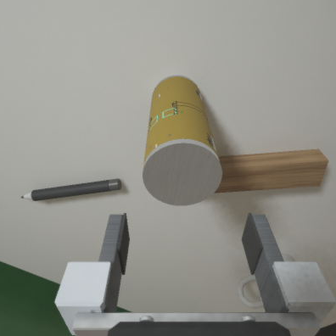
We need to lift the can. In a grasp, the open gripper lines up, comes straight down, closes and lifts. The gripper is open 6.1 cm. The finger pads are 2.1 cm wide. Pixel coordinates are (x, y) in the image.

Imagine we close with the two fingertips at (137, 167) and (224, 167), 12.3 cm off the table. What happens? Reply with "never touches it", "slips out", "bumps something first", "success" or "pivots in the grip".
success
